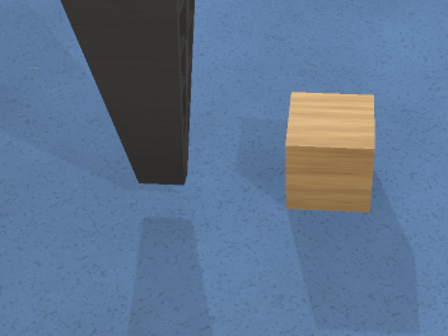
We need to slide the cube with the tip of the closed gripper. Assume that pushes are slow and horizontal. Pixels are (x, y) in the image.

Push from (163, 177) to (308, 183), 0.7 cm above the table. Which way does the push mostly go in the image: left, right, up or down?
right

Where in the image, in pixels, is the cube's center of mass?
(330, 151)

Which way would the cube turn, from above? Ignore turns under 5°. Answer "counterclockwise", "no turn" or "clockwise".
counterclockwise
